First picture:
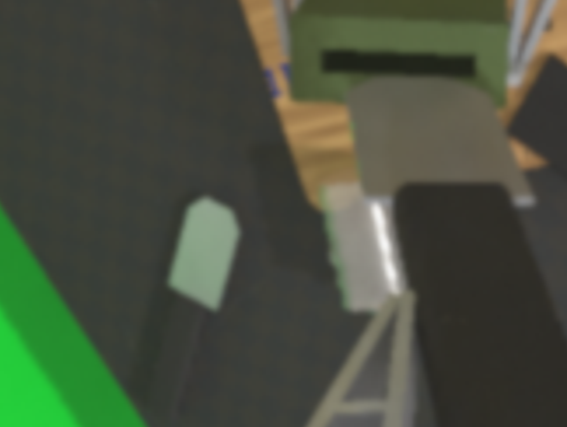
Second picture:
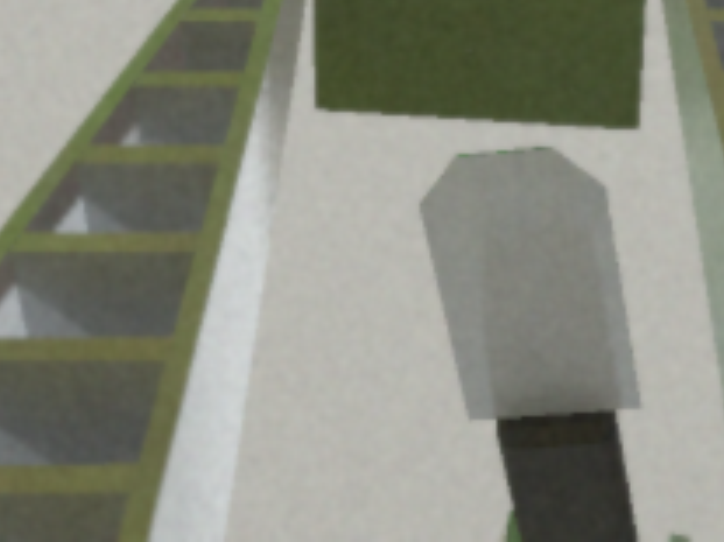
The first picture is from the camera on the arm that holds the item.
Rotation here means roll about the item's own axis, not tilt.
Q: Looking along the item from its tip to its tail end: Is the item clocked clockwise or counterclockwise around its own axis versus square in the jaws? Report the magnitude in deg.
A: counterclockwise, 6°
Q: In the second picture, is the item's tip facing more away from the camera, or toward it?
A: toward
